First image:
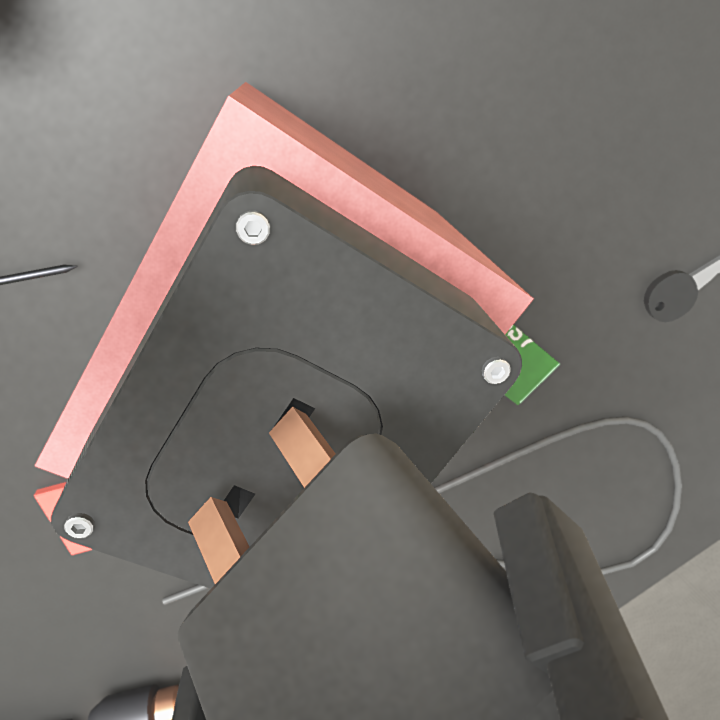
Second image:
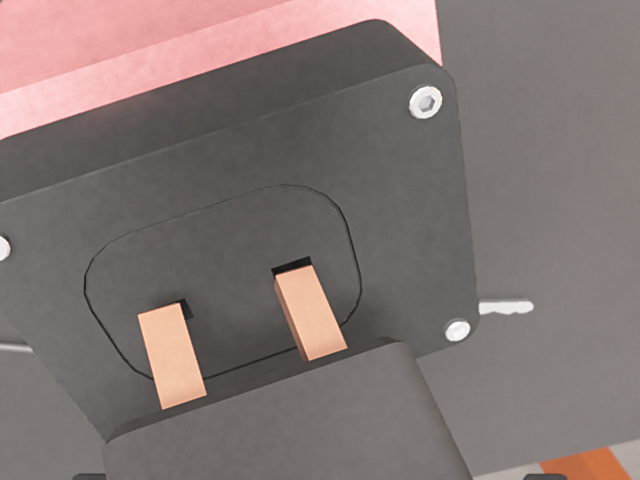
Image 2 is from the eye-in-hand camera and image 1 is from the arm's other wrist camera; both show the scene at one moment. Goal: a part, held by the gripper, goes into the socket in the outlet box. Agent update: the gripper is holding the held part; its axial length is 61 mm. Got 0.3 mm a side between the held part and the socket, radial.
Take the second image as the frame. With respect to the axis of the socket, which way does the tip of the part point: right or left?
left
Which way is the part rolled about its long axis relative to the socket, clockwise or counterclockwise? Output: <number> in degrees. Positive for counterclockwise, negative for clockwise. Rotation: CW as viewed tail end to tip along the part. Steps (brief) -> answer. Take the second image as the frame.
Across its tip, its midline runs from [138, 317] to [309, 268]
Matched to the socket, that would run from [144, 325] to [309, 259]
So it's rolled about 13° clockwise
Final answer: -13
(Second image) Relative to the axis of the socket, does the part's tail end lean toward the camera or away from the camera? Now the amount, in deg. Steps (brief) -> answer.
If it were straight, the part would be seen about 40° from end-on
It's seen about 64° from end-on
Its tail end leans 64 - 40 = 24° away from the camera, so its tip points toward the camera
Final answer: away, 24°
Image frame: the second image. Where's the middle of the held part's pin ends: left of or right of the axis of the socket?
left
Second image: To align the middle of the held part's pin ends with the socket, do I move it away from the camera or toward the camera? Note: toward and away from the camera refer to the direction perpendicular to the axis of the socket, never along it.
away
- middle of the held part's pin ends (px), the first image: [246, 466]
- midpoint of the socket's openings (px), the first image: [264, 461]
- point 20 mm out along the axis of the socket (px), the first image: [263, 537]
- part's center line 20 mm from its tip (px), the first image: [295, 551]
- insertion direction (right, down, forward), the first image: [-0.14, -0.45, 0.88]
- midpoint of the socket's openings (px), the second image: [232, 293]
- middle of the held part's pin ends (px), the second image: [227, 292]
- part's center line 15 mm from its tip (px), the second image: [257, 377]
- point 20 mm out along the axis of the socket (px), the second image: [248, 381]
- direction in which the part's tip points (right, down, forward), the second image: [-0.36, -0.81, 0.46]
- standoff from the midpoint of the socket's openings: 3.9 mm
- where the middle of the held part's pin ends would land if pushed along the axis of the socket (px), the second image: [225, 277]
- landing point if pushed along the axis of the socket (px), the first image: [247, 453]
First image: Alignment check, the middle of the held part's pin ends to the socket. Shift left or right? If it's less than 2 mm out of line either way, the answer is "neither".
right
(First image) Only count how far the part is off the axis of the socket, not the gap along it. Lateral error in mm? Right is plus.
-3.3 mm
